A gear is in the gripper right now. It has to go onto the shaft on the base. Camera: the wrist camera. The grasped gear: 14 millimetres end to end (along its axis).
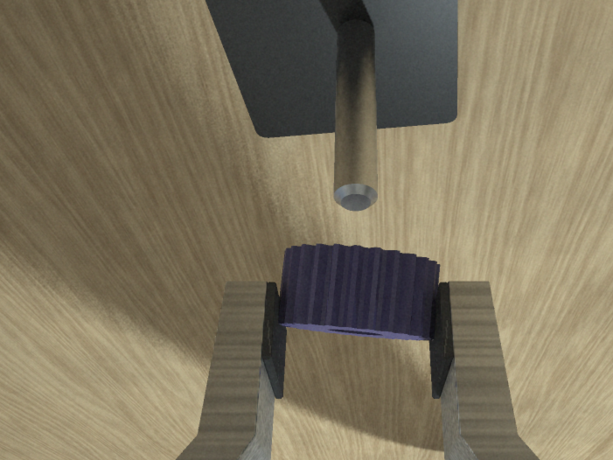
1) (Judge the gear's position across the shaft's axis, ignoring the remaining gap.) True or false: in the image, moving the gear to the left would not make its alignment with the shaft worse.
True
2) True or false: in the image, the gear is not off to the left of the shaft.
True
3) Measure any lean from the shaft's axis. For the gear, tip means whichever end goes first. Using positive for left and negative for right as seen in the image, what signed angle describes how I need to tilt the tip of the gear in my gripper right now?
6°
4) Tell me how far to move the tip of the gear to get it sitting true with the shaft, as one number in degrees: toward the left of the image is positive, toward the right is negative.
6°
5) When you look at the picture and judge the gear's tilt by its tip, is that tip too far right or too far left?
The tip is too far right.
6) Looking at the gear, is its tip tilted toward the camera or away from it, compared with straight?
toward
